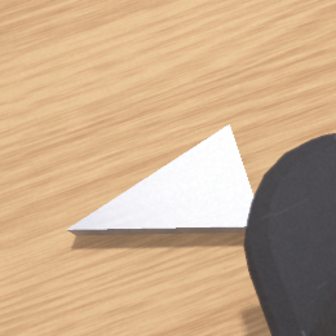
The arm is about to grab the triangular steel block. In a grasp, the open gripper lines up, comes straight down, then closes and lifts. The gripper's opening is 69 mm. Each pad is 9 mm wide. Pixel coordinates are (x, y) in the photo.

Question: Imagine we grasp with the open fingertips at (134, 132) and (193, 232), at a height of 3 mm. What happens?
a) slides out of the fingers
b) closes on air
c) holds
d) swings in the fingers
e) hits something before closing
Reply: e
